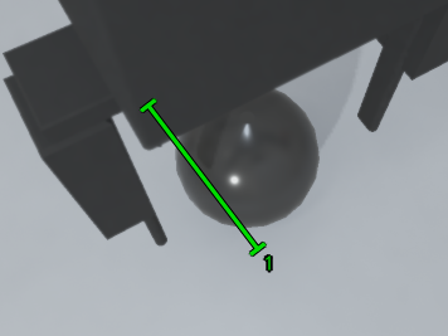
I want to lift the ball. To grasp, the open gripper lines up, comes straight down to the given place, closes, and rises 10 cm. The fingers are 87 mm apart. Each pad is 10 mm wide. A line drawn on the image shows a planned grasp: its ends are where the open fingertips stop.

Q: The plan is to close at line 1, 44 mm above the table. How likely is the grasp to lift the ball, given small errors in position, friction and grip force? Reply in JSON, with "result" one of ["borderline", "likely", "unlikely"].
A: {"result": "unlikely"}
